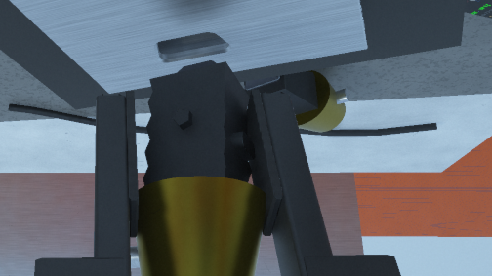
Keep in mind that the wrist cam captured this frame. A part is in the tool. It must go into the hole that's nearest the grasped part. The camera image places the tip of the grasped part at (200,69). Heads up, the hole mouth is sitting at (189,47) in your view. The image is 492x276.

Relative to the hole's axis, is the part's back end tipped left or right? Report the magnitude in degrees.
3 degrees left
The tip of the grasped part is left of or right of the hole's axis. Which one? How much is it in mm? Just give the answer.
3 mm right
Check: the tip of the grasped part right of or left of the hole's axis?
Right
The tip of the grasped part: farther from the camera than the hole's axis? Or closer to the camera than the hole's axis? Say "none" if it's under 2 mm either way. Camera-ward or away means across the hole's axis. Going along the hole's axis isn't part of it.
Closer
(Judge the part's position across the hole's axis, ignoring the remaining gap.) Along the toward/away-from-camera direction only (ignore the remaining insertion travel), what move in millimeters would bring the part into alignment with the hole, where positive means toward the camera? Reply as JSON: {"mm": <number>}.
{"mm": -4}
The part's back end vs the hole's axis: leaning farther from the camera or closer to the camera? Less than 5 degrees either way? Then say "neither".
Closer
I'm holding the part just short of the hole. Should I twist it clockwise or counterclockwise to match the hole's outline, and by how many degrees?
Clockwise, 5 degrees.
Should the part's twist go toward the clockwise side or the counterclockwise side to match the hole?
clockwise
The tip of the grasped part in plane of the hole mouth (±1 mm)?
No
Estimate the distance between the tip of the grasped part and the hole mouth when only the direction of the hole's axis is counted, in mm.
8
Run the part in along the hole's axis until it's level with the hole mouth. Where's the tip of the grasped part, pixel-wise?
(199,40)
